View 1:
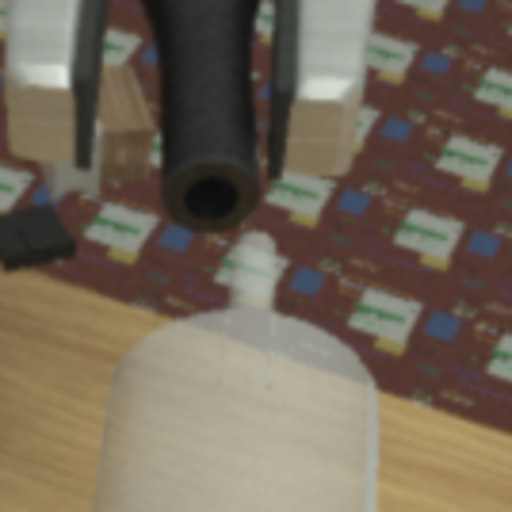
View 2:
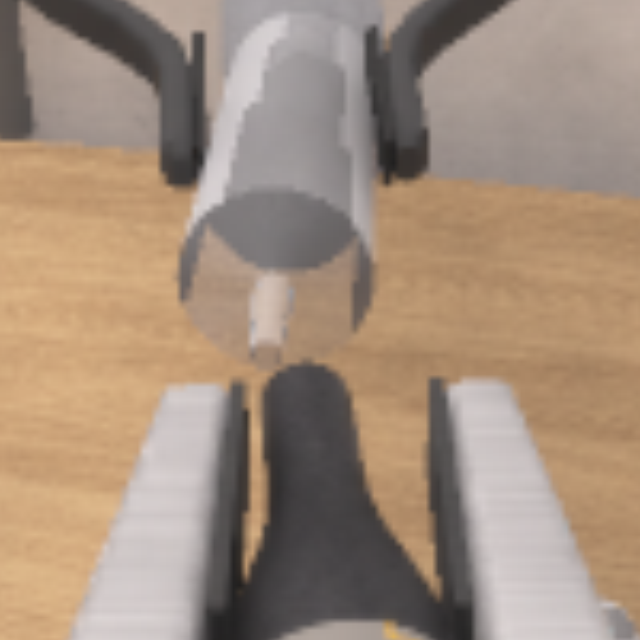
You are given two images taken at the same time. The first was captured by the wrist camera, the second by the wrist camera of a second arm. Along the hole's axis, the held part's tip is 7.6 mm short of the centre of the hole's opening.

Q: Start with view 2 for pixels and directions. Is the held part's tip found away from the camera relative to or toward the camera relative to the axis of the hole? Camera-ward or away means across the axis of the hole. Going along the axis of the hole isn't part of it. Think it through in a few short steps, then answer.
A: View 2: leading end at [265, 357], hole at [305, 402]
View 1: leading end at [255, 247], hole at [211, 198]
Let g be the gap along the axis, d the offset away from view 2's camera, and s the offset to the right in view 2
s ≈ -3.4 mm
In view 2 it looks 5.1 mm out along the axis: 0.46 g - 0.89 d - 0.02 s = 5.1
In view 1 it looks 4.3 mm out along the axis: 0.66 g + 0.74 d - 0.13 s = 4.3
Solving: g = 7.7 mm, d = -1.7 mm
=> Toward
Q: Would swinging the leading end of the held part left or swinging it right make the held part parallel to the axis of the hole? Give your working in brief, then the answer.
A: Leading end at [265, 357]
50 mm back along its center line: [289, 180]
If it were straight, that would be at [248, 185]
The difference has a component of 40.5 px right
At about 7.86 px/mm, that's 40.5 / 7.86 = 5.2 mm
Its rear end leans asin(5.2 / 50) = 6° that way, so its leading end points left
=> Right
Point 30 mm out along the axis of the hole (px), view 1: [223, 457]
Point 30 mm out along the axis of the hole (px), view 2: [288, 280]
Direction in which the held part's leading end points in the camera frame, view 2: [-0.03, 0.45, -0.89]
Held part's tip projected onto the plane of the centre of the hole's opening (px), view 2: [268, 391]
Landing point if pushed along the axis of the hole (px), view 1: [251, 186]
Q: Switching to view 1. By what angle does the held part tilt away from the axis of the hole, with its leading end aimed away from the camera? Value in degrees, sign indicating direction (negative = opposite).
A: 1
